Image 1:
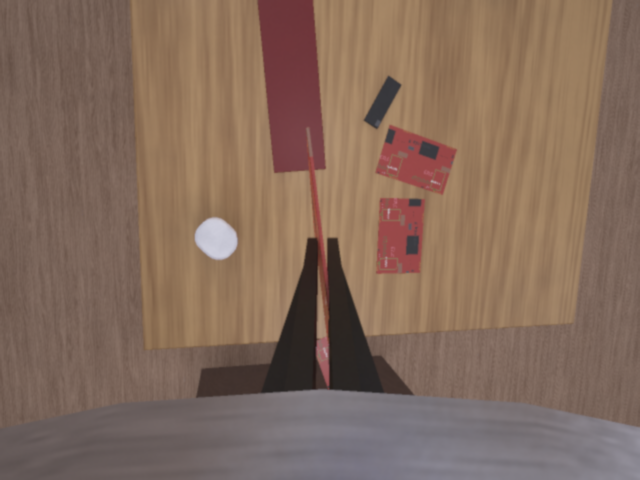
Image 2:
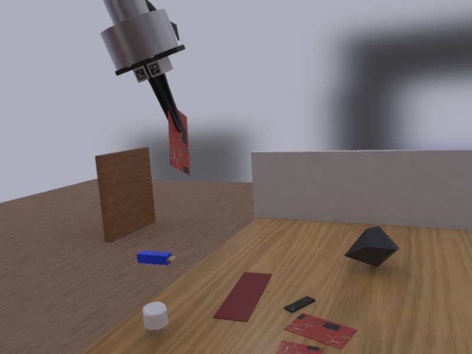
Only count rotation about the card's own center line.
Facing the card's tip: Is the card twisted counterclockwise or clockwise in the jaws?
Clockwise

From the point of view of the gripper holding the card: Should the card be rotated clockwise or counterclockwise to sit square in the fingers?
Clockwise
